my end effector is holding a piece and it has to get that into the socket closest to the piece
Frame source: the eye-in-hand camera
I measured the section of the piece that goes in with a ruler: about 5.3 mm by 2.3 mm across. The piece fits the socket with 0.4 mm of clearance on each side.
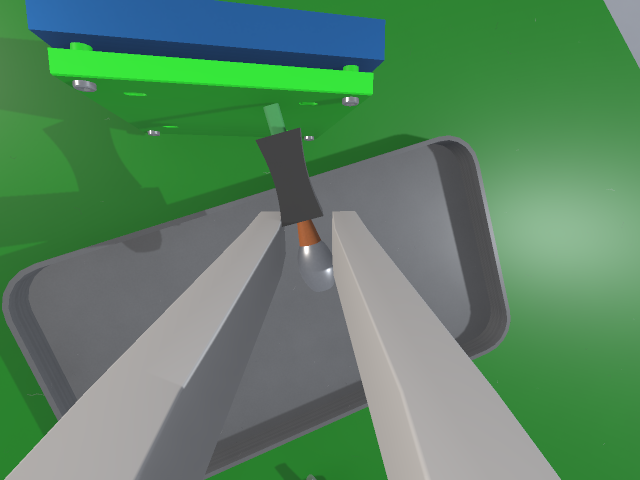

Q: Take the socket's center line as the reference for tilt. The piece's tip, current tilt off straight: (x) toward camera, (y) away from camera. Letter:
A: x
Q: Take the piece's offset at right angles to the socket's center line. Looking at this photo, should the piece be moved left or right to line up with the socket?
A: It should be moved right.
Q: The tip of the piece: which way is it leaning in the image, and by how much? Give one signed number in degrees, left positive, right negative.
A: 15°
